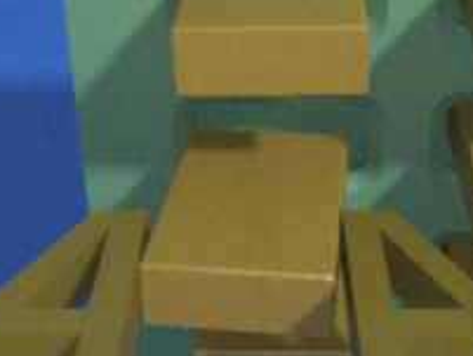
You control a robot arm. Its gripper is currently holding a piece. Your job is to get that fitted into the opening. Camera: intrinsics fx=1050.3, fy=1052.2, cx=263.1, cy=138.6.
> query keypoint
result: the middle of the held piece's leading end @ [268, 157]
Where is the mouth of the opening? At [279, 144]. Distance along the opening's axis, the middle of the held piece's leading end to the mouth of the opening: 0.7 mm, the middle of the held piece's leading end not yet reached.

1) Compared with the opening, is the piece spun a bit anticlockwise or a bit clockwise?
clockwise
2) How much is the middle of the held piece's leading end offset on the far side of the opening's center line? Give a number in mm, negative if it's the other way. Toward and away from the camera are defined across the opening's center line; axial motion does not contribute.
1.1
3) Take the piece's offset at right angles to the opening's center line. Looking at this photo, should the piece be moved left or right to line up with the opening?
It should be moved right.
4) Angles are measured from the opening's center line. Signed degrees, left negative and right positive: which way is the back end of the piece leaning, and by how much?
-4°
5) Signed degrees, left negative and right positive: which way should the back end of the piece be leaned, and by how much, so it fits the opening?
+4°
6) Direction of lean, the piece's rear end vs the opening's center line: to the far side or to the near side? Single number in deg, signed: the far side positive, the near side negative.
0
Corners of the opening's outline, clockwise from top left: [189, 109], [367, 108], [366, 178], [194, 179]
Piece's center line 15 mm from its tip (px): [249, 240]
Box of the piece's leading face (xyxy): [190, 126, 348, 188]
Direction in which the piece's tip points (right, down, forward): [0.11, -0.45, 0.88]
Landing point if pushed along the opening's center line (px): [269, 154]
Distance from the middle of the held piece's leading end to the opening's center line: 1.5 mm
